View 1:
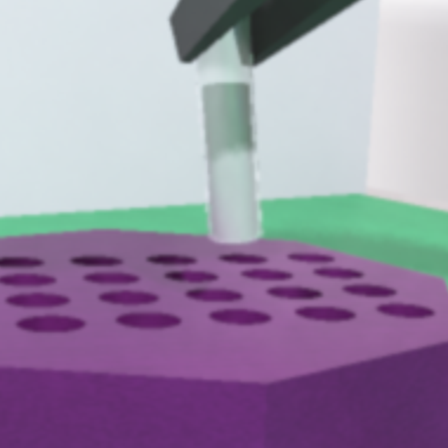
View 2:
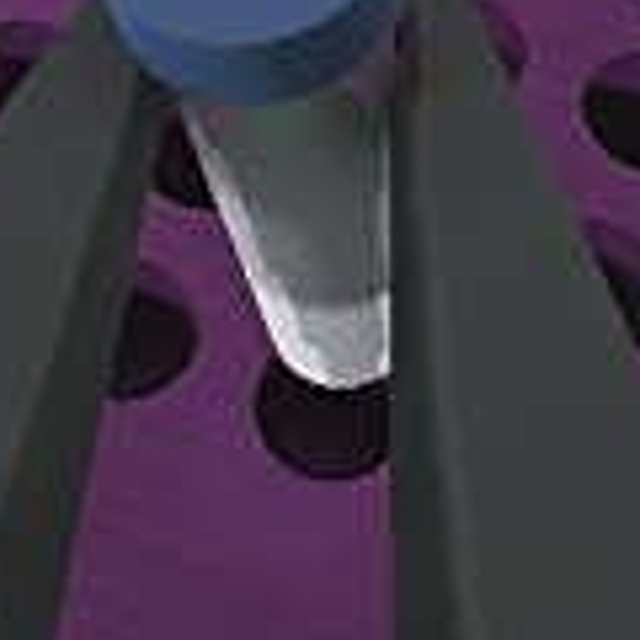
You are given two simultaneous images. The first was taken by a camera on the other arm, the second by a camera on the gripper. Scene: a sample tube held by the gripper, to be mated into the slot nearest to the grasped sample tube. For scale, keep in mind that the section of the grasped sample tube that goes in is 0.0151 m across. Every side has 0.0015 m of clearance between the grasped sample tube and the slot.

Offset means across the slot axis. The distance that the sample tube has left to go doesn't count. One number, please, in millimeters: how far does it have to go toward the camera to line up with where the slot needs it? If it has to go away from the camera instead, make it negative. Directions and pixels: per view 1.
+2.2 mm
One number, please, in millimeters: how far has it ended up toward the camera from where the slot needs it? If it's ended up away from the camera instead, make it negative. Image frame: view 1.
-2.2 mm
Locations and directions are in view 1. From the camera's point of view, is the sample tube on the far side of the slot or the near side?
The far side
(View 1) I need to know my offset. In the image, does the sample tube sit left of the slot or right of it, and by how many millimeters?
Left of it, 2.2 mm
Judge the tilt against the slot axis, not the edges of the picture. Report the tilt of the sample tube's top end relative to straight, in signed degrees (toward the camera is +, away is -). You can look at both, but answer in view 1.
+7°
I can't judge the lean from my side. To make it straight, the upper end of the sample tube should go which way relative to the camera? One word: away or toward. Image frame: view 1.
away
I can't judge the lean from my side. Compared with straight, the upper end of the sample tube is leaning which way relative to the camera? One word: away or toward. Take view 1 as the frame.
toward
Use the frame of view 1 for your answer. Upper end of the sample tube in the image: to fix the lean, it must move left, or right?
right
